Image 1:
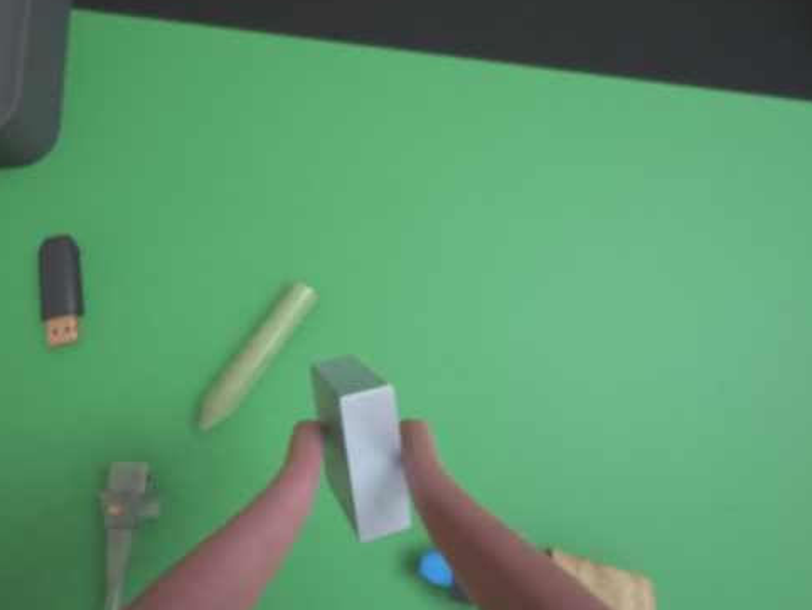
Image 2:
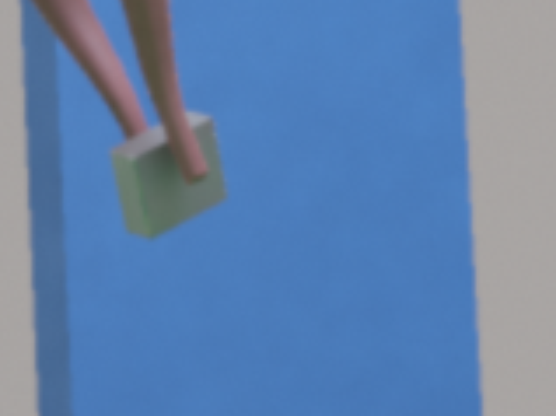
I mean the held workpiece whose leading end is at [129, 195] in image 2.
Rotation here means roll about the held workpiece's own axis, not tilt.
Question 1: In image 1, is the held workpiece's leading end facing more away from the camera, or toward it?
away
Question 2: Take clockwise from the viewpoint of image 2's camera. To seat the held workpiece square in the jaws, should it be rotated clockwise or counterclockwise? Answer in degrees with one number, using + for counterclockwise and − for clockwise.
+18
